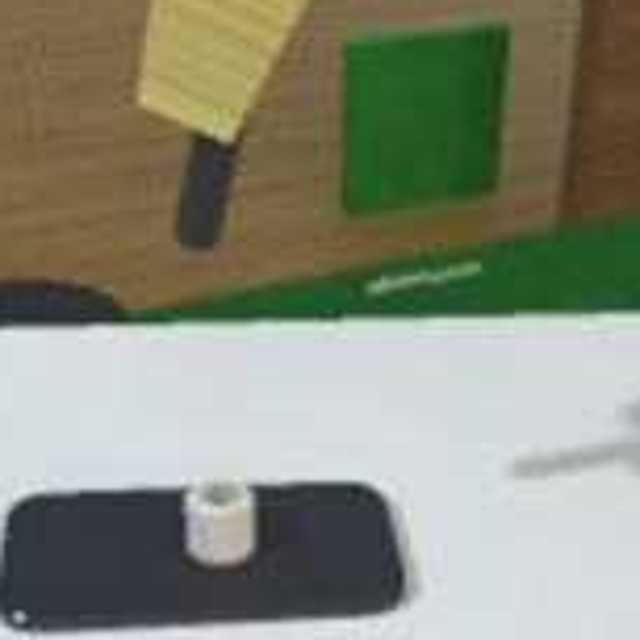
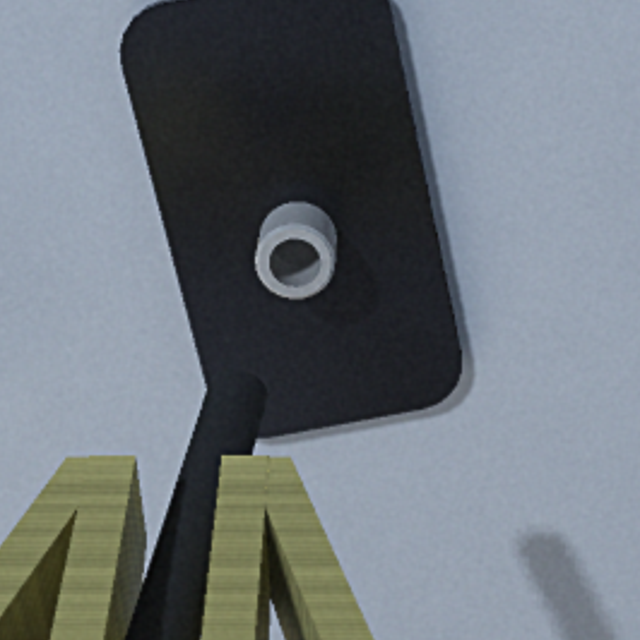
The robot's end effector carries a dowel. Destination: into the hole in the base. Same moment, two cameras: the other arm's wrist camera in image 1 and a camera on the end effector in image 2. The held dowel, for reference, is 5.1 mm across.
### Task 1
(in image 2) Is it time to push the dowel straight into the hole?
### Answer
No. Swing the dowel's back end 4.7 deg right and 14.9 deg closer to the camera, pivoting on its tip. Move the dowel 3.3 mm right and 0.6 mm farther from the camera. Then slide it straight in.
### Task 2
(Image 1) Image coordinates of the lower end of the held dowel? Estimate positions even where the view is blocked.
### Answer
[195, 237]
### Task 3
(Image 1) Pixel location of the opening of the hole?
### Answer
[219, 493]
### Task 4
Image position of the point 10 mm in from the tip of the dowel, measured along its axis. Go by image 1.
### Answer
[213, 154]
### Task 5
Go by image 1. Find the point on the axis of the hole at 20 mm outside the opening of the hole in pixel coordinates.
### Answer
[215, 346]
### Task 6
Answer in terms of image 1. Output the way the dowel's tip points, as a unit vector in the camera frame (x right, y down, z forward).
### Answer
[-0.27, 0.70, 0.67]
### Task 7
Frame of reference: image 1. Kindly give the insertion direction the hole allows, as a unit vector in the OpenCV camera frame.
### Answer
[-0.04, 0.81, 0.58]
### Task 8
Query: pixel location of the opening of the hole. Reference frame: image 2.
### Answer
[295, 263]
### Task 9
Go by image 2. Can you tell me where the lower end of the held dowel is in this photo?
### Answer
[237, 392]
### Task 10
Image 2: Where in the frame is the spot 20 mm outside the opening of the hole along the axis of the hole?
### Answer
[285, 338]
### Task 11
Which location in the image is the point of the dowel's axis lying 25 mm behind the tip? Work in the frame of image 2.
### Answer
[171, 611]
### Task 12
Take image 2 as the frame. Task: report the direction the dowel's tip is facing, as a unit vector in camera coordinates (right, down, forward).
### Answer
[0.12, -0.57, 0.82]
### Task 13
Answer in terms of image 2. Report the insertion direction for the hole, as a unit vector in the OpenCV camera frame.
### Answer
[0.00, -0.36, 0.93]
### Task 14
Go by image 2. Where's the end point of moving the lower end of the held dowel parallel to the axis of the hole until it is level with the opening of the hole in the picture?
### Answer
[263, 252]
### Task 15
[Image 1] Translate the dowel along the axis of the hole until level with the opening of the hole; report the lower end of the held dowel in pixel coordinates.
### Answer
[205, 507]
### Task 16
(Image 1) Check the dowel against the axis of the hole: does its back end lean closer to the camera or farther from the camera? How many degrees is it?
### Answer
closer, 9.6 deg
